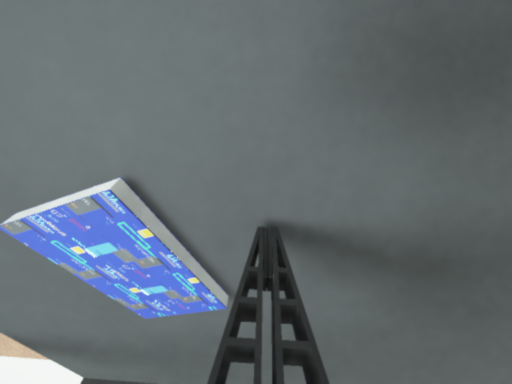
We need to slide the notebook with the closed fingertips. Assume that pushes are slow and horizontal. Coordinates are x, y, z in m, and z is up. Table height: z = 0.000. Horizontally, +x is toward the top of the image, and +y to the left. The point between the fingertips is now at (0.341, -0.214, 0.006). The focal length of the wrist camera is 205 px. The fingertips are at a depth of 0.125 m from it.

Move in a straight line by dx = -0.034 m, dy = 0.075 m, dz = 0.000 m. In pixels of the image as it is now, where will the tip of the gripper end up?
(161, 262)

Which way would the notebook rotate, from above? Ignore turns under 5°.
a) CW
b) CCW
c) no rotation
c

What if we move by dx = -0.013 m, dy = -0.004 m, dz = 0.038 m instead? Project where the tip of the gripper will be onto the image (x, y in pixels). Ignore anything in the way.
(274, 310)
